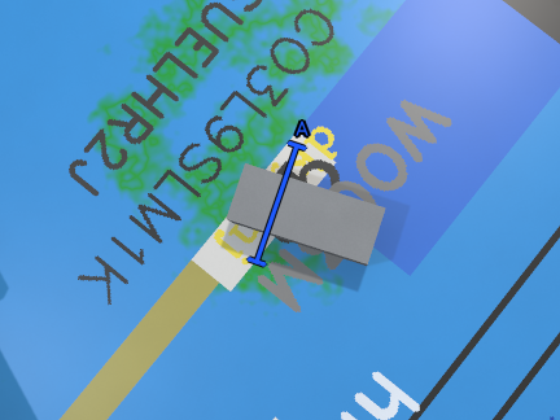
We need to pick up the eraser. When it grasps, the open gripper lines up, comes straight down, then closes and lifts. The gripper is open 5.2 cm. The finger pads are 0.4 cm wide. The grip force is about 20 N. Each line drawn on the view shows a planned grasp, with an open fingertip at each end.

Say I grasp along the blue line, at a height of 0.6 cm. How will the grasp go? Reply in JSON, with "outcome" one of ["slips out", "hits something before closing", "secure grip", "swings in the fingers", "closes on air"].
{"outcome": "secure grip"}
